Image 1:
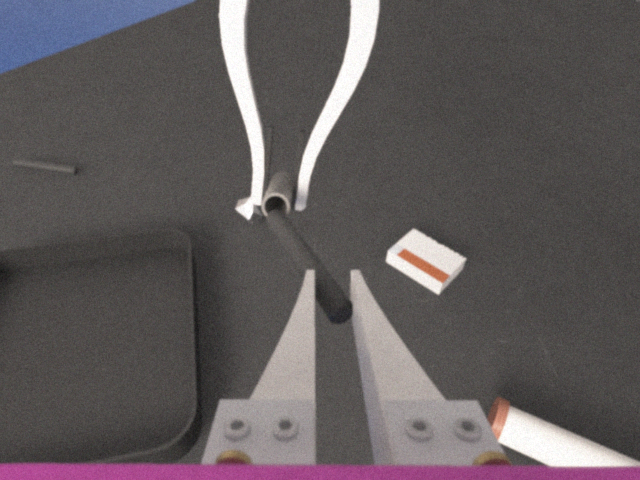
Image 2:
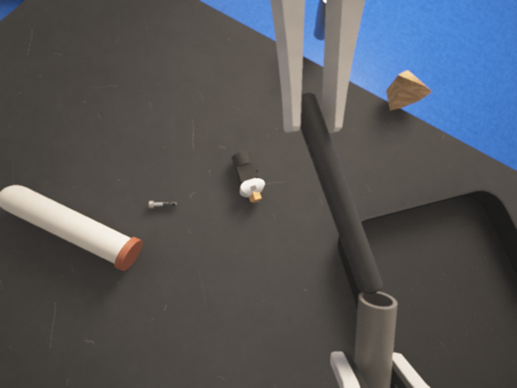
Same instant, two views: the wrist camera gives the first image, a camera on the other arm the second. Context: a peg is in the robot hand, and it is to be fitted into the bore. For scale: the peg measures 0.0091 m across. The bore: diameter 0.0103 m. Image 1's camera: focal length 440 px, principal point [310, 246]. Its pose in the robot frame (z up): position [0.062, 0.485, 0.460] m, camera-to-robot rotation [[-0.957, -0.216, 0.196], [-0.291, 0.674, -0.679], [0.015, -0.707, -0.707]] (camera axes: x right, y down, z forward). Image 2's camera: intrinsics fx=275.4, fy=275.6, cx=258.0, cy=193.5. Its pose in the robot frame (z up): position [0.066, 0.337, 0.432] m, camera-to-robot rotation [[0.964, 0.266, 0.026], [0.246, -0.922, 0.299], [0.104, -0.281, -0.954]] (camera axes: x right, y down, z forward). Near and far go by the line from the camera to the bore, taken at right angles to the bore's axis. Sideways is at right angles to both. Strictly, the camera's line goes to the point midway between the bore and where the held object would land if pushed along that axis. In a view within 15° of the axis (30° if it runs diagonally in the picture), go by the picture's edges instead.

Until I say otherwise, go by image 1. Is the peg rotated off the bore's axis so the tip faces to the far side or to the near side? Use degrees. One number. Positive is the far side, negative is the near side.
-1
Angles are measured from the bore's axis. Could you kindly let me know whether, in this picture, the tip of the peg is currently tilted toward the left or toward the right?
The tip is tilted toward the left.
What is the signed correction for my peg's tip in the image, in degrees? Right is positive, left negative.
22°
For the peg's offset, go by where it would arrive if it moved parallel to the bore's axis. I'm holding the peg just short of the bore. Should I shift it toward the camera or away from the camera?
I should shift it toward the camera.
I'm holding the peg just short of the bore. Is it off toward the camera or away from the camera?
It's off away from the camera.
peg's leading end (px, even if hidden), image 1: [274, 217]
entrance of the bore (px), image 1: [275, 206]
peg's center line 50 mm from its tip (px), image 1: [313, 272]
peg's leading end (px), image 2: [371, 289]
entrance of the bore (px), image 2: [377, 299]
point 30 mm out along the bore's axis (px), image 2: [383, 218]
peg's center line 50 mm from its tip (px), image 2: [327, 165]
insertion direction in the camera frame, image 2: [-0.01, 0.99, 0.14]
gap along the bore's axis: 1 mm
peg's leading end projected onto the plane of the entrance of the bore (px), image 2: [371, 292]
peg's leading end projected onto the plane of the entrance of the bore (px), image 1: [275, 216]
